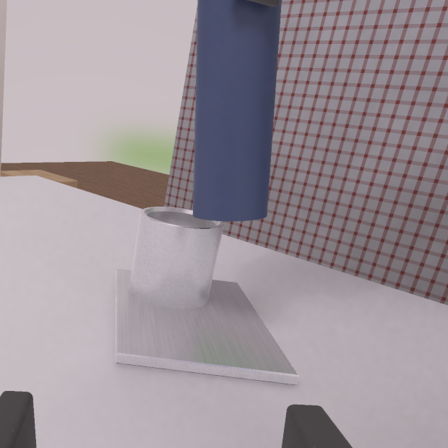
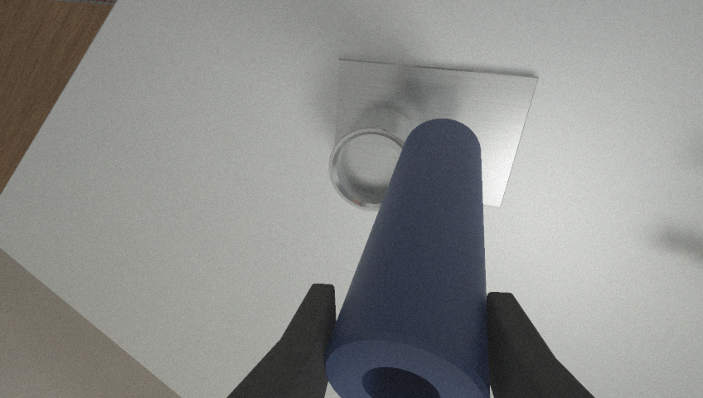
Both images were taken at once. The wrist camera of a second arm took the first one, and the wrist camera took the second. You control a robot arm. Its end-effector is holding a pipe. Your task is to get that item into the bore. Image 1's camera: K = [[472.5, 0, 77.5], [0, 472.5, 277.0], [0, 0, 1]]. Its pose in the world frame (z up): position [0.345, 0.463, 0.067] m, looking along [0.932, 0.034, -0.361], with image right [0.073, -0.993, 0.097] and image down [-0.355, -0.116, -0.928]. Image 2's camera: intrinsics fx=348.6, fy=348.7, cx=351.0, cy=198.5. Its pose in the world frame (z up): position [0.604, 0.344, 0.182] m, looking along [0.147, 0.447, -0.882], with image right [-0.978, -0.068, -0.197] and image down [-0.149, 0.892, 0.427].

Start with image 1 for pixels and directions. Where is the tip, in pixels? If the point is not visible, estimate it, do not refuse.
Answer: [229, 215]

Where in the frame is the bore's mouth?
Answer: [181, 216]

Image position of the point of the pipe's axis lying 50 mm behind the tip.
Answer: [233, 113]

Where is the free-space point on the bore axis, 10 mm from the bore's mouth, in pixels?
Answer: [184, 199]

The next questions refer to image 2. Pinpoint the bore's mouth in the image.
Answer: [371, 171]

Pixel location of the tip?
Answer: [440, 154]

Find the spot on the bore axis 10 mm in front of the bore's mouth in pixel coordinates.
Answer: [369, 178]

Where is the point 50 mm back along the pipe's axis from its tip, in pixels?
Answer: [430, 214]

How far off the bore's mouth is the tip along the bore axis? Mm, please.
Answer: 11 mm

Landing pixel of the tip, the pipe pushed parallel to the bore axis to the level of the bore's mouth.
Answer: [440, 148]

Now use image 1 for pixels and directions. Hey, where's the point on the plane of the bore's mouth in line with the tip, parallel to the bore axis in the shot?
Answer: [224, 235]

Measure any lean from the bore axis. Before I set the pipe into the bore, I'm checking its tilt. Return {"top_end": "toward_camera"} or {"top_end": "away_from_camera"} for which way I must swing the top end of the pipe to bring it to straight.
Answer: {"top_end": "toward_camera"}

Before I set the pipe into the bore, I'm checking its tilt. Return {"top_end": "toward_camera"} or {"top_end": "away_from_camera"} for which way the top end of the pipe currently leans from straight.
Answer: {"top_end": "away_from_camera"}

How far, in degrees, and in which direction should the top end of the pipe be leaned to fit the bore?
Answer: 9° to the right

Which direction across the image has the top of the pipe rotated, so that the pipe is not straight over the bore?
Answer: Left

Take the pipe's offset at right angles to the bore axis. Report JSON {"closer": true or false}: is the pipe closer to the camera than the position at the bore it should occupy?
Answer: {"closer": true}

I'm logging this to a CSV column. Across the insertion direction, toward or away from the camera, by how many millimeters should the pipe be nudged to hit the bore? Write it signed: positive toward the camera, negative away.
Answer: -29

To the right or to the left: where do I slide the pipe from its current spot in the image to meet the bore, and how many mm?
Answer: To the left, 25 mm

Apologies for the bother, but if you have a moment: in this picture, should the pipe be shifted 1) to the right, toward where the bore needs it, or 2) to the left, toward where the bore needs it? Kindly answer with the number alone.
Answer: 2

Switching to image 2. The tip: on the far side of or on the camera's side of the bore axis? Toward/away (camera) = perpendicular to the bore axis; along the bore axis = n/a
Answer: camera's side
